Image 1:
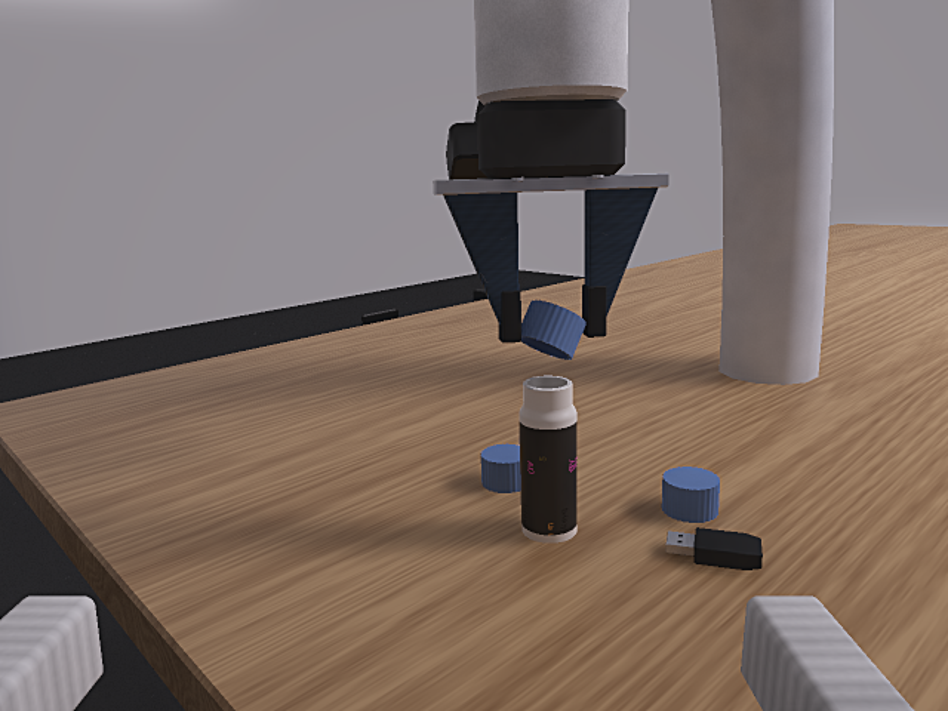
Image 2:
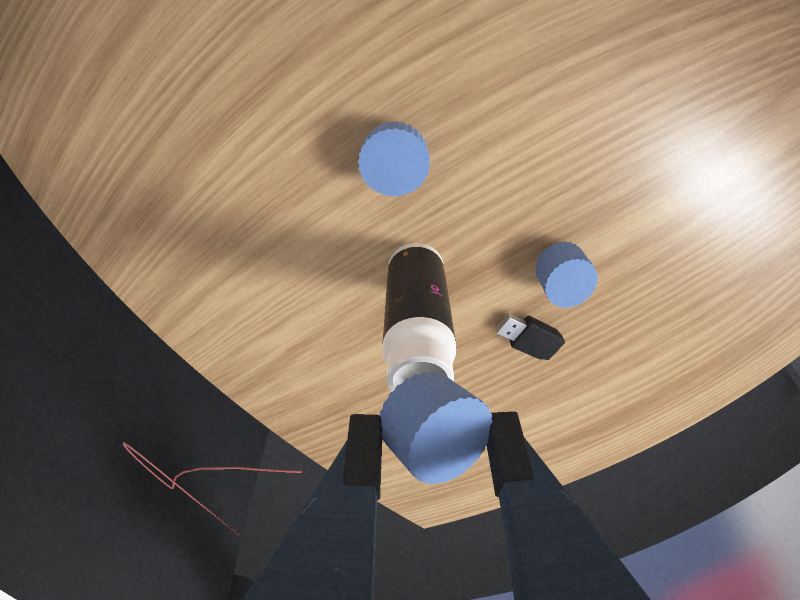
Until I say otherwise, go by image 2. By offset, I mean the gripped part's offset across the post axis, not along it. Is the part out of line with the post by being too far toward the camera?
Yes
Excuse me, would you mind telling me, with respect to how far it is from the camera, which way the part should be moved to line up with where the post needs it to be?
Farther from the camera
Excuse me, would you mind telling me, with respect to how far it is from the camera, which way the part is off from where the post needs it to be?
Too near the camera
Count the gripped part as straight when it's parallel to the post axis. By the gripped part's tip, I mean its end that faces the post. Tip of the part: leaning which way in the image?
Left
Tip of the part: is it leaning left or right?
Left.
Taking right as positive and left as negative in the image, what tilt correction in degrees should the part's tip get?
30°
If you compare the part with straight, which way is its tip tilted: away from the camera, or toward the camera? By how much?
Away from the camera, 18 degrees
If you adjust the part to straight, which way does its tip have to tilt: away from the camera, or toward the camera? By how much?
Toward the camera, 18 degrees
